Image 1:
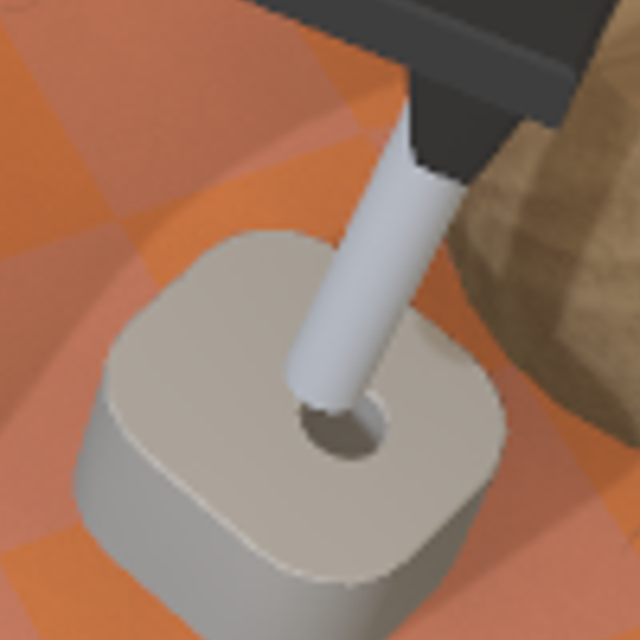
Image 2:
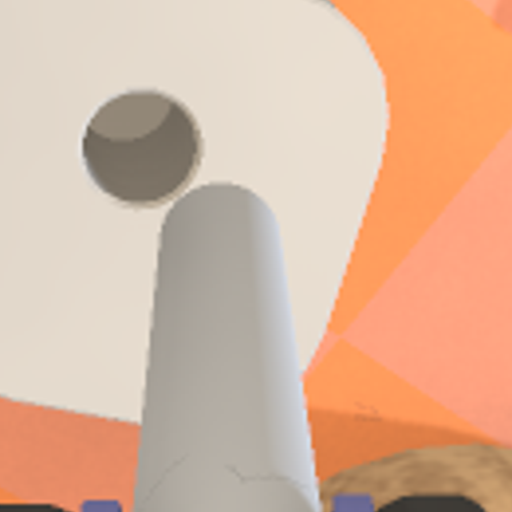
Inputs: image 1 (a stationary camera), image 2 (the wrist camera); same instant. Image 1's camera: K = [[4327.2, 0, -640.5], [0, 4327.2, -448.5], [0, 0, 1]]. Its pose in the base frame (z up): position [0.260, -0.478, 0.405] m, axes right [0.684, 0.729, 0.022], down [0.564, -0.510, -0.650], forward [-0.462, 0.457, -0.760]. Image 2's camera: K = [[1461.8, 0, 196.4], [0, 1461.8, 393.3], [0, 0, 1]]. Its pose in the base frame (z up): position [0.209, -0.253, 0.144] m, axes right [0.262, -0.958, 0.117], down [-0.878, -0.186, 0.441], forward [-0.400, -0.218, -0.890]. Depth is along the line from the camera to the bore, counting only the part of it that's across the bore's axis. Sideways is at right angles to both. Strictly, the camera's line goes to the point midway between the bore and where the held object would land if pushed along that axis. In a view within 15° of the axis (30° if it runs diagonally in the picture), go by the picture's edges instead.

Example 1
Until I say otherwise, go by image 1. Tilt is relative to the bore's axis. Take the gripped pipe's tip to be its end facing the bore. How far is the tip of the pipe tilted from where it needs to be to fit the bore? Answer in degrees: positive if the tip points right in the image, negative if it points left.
-3°
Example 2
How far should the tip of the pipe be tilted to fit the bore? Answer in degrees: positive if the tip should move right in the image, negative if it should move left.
+3°
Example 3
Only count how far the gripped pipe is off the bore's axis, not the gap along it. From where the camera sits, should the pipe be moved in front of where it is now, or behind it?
behind
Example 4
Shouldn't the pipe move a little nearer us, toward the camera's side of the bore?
No
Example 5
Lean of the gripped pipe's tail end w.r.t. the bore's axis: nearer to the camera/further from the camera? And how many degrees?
Further, 7 degrees
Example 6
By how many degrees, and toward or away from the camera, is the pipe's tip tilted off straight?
7 degrees, toward the camera.
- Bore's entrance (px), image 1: x=344, y=419
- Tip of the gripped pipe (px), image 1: x=324, y=377
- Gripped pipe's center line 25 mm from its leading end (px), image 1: x=404, y=212
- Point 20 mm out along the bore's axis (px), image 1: x=388, y=308
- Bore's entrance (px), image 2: x=140, y=149
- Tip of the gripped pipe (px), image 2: x=220, y=241
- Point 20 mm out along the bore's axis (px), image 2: x=170, y=255
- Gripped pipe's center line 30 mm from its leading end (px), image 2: x=225, y=456
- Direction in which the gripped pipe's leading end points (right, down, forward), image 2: [0.01, -0.41, 0.91]
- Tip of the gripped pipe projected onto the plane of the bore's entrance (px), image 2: x=198, y=185
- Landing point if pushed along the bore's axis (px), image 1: x=301, y=437
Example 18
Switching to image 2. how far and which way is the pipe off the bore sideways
3.0 mm right
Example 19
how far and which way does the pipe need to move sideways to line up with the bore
3.0 mm left
